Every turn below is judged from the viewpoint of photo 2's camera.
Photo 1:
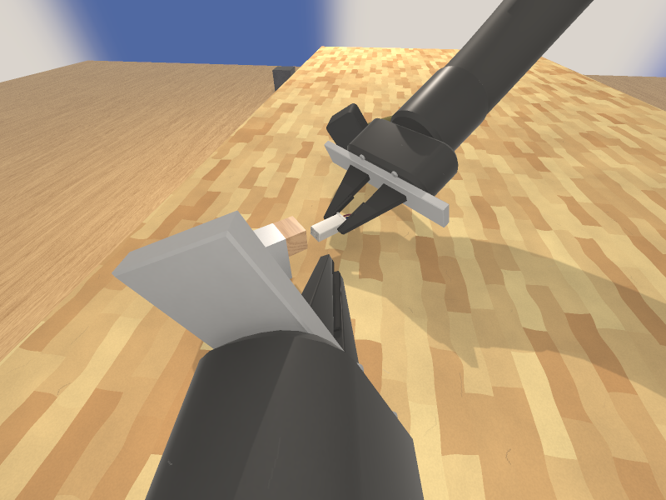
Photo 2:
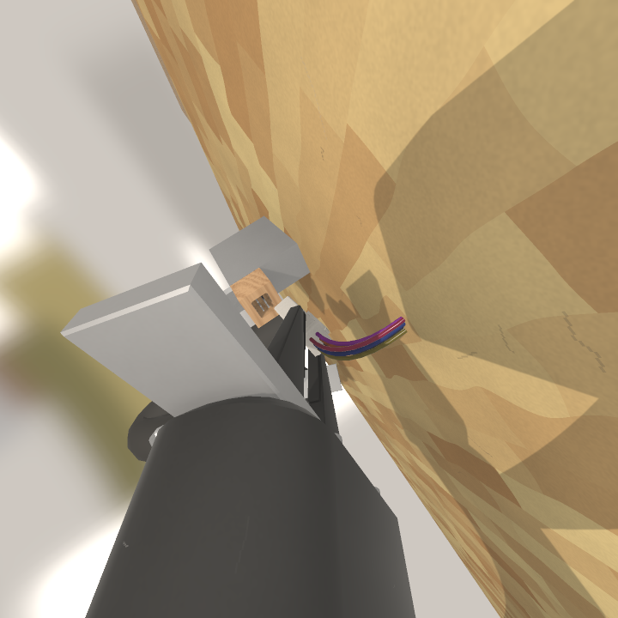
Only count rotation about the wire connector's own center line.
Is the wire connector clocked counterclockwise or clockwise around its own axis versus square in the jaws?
Counterclockwise
